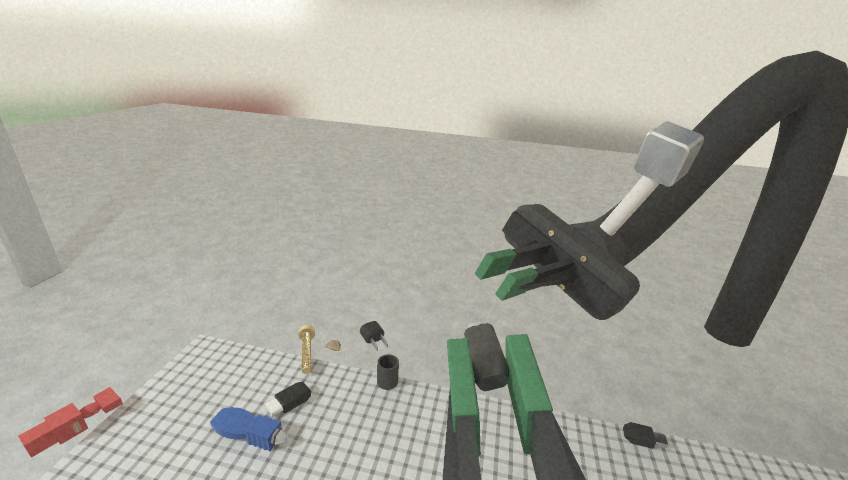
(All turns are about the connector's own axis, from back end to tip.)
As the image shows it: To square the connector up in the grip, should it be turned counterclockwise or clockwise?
clockwise
